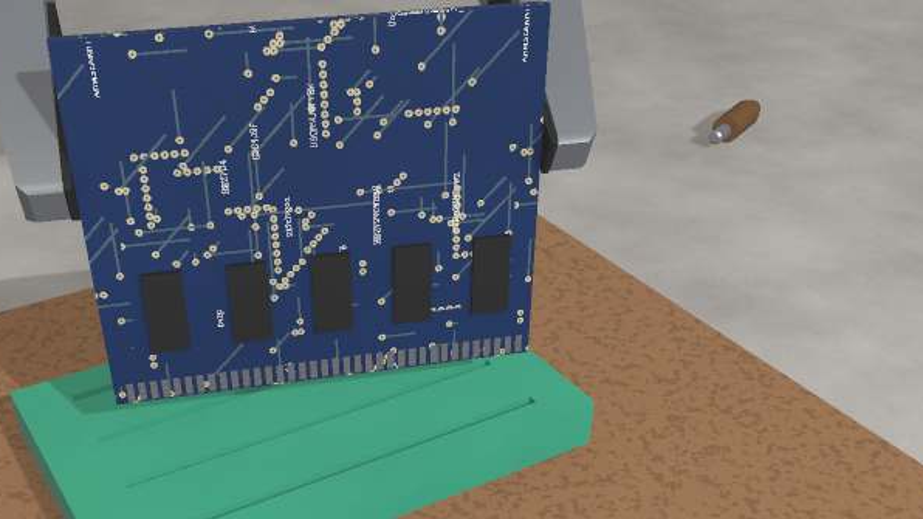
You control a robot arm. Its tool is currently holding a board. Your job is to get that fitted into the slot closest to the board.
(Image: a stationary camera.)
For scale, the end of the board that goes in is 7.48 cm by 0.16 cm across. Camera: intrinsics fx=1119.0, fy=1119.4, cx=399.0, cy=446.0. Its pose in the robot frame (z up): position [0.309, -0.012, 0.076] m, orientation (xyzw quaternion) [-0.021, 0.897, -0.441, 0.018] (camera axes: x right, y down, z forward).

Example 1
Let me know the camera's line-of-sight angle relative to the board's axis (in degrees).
58 degrees
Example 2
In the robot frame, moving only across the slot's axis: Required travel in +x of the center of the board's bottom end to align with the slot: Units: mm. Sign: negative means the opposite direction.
2.1
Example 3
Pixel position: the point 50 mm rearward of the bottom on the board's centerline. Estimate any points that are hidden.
[312, 100]
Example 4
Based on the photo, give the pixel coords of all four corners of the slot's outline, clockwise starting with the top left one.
[130, 479], [481, 360], [486, 365], [134, 486]
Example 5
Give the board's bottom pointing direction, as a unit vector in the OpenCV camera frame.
[0.01, 0.81, 0.59]
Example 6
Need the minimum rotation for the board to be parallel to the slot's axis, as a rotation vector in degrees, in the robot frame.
[-2, 0, 0]
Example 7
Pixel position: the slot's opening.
[320, 419]
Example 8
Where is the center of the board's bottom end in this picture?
[328, 375]
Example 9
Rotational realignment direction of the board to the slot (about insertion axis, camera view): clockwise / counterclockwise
counterclockwise
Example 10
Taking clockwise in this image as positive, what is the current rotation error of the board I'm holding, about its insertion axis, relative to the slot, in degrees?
+17°
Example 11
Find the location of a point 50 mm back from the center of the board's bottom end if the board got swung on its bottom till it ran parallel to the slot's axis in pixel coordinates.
[311, 103]
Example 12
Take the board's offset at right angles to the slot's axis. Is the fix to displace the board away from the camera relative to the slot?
Yes
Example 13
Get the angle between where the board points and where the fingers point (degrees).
63 degrees
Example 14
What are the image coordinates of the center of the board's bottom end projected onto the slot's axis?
[316, 373]
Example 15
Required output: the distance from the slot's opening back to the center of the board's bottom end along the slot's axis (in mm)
10.1 mm
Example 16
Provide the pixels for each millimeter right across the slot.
5.4
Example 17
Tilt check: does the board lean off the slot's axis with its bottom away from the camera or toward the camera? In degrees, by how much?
toward, 1 degree
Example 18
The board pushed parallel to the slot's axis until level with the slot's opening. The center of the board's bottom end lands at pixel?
[330, 421]
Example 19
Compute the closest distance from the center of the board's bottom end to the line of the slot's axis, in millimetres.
2.2 mm
